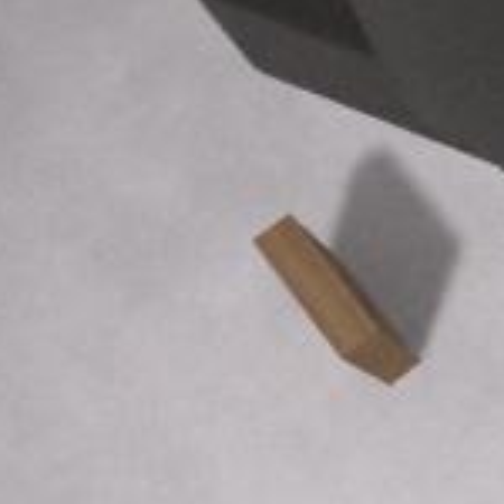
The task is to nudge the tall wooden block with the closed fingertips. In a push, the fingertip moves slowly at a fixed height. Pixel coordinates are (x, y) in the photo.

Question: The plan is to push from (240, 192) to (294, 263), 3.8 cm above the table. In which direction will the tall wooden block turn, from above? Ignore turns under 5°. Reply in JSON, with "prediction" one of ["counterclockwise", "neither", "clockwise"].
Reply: {"prediction": "neither"}
